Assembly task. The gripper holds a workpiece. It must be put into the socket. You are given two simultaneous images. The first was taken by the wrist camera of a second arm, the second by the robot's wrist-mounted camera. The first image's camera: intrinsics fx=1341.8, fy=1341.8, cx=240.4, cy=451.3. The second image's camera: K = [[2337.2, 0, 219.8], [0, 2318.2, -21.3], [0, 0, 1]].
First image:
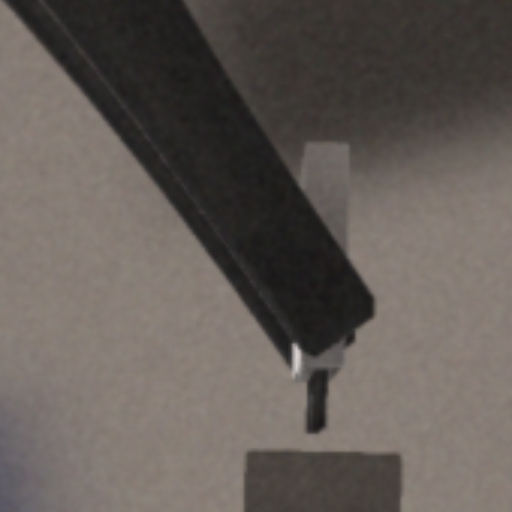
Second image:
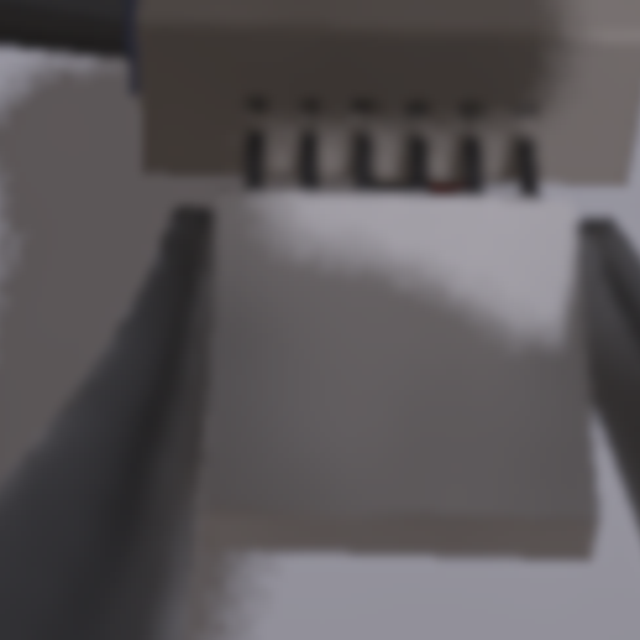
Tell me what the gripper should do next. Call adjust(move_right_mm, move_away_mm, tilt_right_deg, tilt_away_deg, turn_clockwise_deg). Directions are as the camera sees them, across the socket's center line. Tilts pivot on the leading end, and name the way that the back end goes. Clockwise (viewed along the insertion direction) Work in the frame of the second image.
adjust(0.0, 0.0, 0, 0, 0)
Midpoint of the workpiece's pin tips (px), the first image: [315, 431]
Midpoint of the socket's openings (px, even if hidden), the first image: [315, 454]
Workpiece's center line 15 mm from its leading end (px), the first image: [318, 295]
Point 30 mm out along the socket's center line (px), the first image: [321, 184]
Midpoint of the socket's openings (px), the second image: [390, 110]
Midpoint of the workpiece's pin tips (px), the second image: [391, 140]
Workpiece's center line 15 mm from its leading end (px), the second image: [395, 329]
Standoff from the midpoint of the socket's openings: 2.6 mm
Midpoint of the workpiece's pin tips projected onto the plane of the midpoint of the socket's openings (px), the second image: [390, 110]
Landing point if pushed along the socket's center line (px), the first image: [315, 454]

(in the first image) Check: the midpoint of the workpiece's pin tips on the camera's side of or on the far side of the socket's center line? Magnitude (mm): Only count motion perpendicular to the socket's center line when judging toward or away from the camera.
0.0 mm

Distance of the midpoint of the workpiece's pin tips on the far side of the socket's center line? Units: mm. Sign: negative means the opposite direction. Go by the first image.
0.0
